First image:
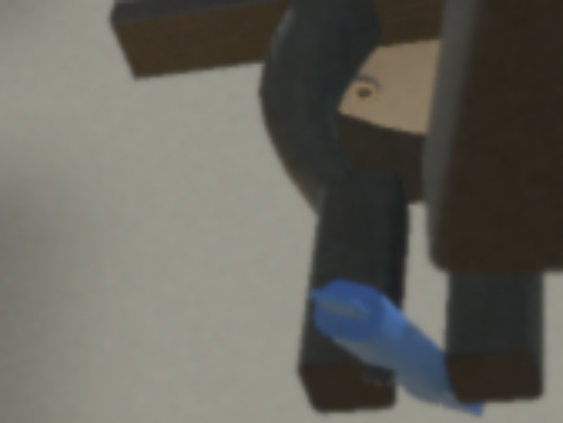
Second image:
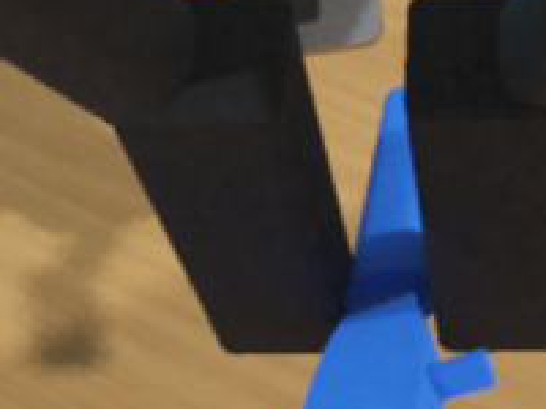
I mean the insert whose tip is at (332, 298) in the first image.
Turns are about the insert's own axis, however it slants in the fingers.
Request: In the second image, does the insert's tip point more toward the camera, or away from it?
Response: away
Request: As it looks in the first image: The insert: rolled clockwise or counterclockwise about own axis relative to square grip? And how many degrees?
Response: 18 degrees clockwise
